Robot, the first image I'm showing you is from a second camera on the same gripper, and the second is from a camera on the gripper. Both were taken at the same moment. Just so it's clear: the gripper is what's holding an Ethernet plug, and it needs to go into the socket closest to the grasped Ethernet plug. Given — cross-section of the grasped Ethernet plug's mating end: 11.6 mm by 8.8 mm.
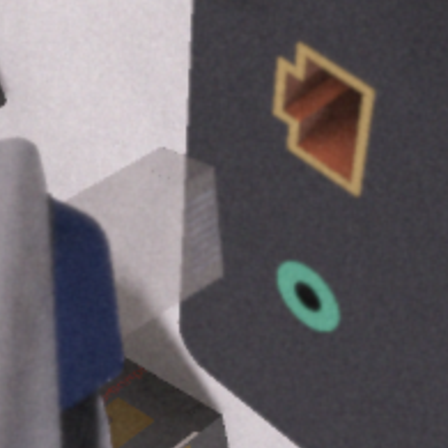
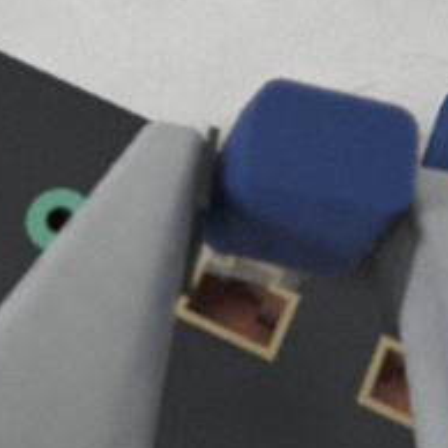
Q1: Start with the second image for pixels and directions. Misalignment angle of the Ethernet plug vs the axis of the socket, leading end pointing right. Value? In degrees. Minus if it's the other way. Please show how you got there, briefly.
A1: Leading end at [250, 253]
30 mm back along its center line: [316, 168]
If it were straight, that would be at [283, 152]
The difference has a component of 36.4 px right
At about 10.19 px/mm, that's 36.4 / 10.19 = 3.6 mm
Its back end leans asin(3.6 / 30) = 7° that way, so its leading end points left
=> -7

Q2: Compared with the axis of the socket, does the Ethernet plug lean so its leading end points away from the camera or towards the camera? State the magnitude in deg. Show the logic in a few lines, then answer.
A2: If it were straight, the Ethernet plug would be seen about 20° from end-on
It's seen about 20° from end-on
Its back end leans 20 - 20 = 0°
=> 0°

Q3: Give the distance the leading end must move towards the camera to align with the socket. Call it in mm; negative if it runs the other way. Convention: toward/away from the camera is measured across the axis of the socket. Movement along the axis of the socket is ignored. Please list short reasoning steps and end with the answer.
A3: The second image: leading end at [250, 253], socket at [237, 304]
The first image: leading end at [194, 209], socket at [329, 120]
Let g be the gap along the axis, d the offset away from the second image's camera, and s the offset to the right in the second image
s ≈ -0.3 mm
In the second image it looks 6.0 mm out along the axis: 0.3 g + 0.95 d = 6.0
In the first image it looks 14.7 mm out along the axis: 0.82 g + 0.36 d - 0.44 s = 14.7
Solving: g = 17.4 mm, d = 0.8 mm
=> 0.8

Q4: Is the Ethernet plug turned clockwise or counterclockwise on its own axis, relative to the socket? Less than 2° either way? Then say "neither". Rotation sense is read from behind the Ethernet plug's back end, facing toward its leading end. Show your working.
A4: Across its leading end, its midline runs from [203, 243] to [297, 263]
Matched to the socket, that would run from [207, 231] to [293, 276]
So it's rolled about 16° counterclockwise
=> counterclockwise
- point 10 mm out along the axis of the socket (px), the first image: [256, 171]
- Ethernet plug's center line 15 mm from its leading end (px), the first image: [75, 280]
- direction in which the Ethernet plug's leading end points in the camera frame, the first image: [0.78, -0.42, 0.47]
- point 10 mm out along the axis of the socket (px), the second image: [244, 280]
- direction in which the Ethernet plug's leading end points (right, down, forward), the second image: [-0.25, 0.48, 0.84]
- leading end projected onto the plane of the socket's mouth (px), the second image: [236, 297]
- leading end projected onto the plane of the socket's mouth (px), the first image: [322, 119]

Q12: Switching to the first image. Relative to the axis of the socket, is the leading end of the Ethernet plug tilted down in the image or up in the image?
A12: down

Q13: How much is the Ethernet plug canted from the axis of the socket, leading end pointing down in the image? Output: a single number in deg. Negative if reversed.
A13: 4

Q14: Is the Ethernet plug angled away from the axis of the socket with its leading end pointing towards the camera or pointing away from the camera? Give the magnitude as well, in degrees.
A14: away, 6°
